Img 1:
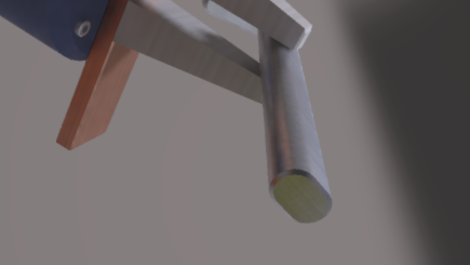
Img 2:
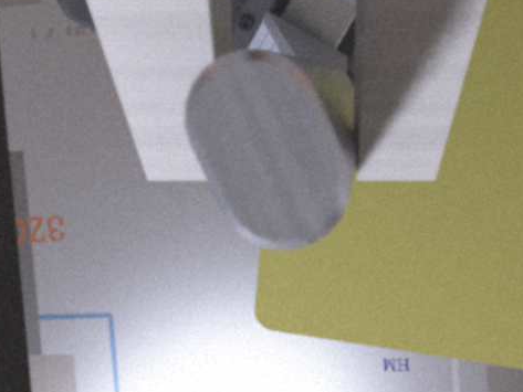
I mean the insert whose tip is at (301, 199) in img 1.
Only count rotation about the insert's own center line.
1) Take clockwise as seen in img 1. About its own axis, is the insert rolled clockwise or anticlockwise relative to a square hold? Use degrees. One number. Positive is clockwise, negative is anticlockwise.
+25

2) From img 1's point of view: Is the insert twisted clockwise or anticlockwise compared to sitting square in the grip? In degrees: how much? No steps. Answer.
25° clockwise

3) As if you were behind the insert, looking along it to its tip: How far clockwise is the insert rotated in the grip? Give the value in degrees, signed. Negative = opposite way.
-25
